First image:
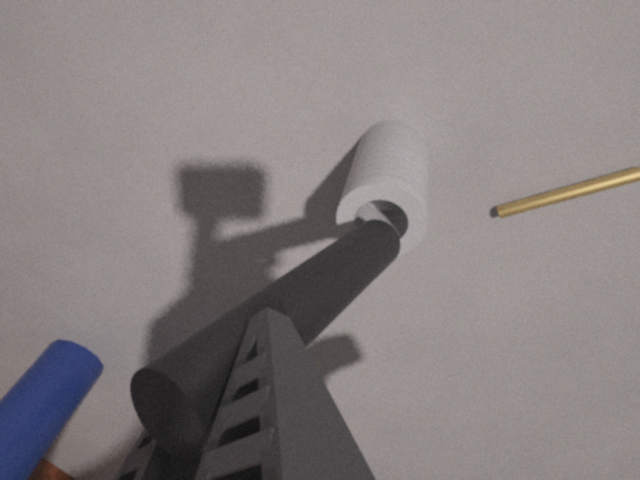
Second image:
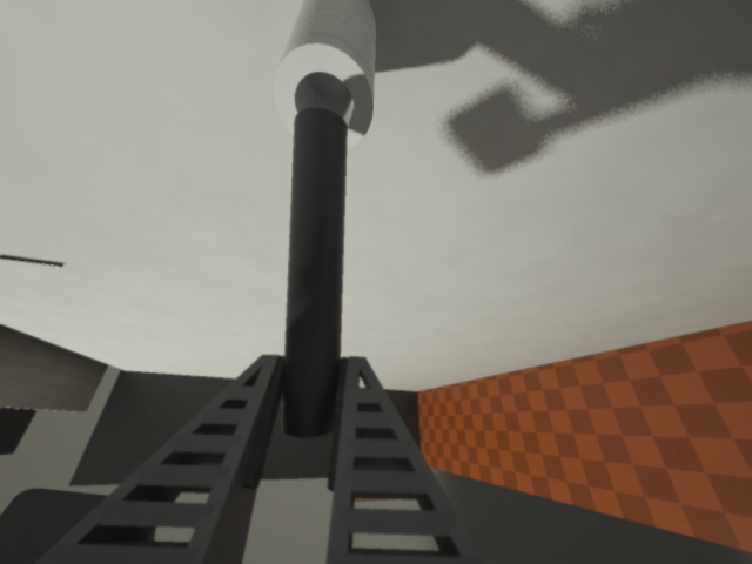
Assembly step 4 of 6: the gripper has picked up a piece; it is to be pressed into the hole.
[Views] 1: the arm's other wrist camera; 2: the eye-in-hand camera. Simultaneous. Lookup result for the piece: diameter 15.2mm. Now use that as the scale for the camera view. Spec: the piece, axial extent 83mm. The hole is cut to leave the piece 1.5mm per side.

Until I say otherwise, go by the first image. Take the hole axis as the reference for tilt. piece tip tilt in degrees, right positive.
18.4
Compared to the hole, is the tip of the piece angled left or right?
Right.
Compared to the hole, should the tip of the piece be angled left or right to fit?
Left.
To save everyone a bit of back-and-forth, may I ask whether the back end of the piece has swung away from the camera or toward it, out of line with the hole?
Toward
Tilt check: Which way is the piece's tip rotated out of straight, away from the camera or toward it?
The tip is rotated 16.1° away from the camera.
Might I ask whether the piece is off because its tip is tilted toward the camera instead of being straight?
No
